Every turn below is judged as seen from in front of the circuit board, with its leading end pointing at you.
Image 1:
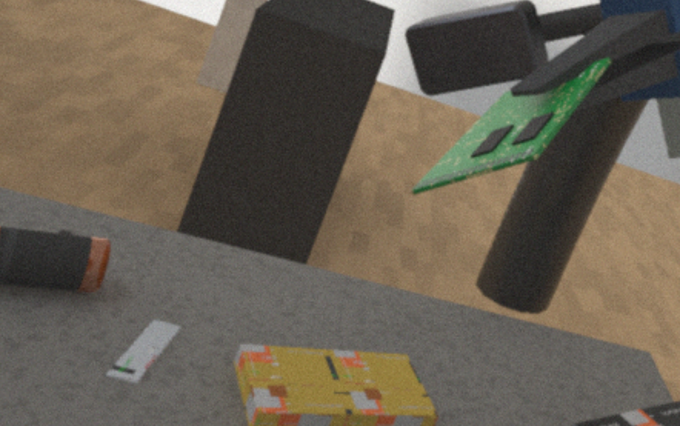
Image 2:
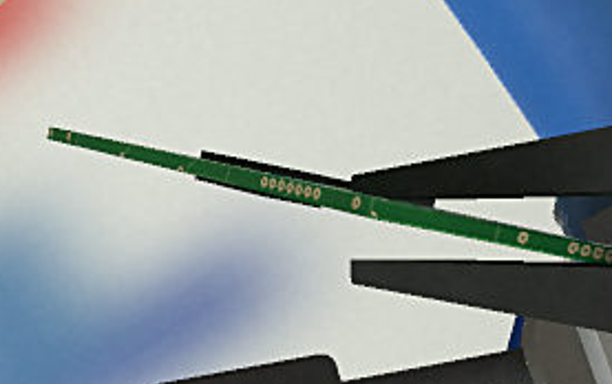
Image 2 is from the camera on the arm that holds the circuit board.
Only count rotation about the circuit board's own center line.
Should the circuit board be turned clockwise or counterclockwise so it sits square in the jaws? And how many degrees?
clockwise, 10°
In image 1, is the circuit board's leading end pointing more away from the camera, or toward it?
toward
